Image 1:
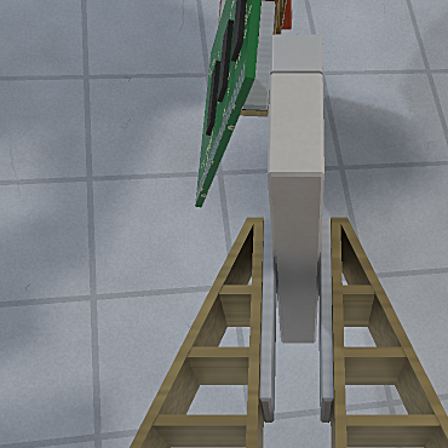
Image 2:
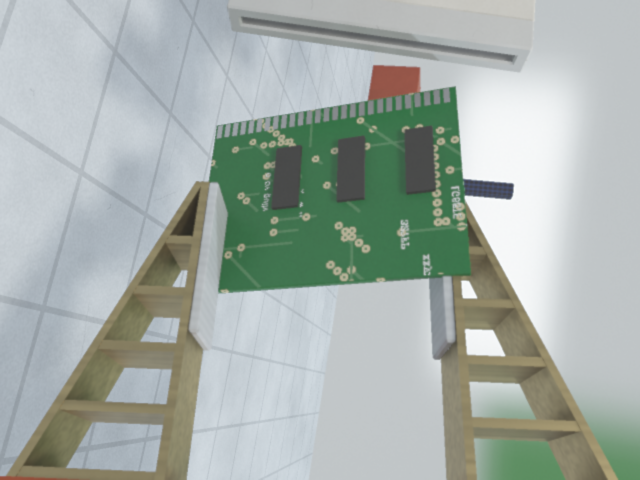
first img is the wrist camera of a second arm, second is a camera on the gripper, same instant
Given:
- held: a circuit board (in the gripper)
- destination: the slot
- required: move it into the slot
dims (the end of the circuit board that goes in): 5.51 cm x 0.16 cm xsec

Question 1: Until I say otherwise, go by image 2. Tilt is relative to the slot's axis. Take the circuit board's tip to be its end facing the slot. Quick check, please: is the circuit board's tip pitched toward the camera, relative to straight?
No

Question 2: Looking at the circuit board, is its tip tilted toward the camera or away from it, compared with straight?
away

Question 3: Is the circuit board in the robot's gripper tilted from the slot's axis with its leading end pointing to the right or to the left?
Left

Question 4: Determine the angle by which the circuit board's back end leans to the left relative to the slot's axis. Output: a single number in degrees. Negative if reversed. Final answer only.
-8

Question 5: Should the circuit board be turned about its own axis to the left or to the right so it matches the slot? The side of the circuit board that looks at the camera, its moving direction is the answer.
Right

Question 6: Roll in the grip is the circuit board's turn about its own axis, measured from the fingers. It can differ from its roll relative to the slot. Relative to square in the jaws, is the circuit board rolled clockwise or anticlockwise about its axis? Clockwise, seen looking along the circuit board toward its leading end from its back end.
Anticlockwise

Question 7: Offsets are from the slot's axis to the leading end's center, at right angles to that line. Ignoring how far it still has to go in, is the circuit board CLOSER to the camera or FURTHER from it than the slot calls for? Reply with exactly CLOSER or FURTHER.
FURTHER

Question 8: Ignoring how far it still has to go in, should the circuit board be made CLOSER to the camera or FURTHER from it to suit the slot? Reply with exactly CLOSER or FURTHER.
CLOSER

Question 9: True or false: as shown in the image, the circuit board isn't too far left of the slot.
False

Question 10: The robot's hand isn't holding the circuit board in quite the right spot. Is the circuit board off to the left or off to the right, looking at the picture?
It's off to the left.

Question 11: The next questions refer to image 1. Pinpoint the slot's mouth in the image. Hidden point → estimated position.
(297, 160)

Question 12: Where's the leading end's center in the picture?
(219, 155)

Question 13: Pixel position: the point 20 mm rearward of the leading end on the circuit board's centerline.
(227, 67)

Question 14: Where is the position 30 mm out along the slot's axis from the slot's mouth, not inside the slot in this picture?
(298, 36)

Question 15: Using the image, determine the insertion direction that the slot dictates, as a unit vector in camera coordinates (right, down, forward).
[0.00, 0.91, -0.42]

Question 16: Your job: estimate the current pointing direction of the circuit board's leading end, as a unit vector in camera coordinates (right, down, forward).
[-0.05, 0.96, -0.29]

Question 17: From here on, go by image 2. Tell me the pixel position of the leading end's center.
(329, 108)

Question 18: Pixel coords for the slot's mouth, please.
(374, 40)

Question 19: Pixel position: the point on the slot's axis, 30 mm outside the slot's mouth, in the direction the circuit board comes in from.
(350, 168)

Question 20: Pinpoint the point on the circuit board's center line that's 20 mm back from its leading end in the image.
(326, 185)

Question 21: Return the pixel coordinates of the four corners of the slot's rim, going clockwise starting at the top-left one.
(242, 18), (512, 56), (509, 63), (243, 25)

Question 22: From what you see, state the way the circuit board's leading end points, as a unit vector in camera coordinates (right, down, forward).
[0.04, -0.90, 0.43]

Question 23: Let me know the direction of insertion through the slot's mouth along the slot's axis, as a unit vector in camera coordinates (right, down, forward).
[0.19, -0.91, 0.38]

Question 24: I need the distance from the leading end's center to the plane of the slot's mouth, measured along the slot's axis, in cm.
0.69 cm

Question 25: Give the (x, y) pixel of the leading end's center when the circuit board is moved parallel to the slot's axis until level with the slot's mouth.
(335, 83)

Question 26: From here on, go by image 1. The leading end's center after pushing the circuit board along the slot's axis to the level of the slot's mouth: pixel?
(217, 184)
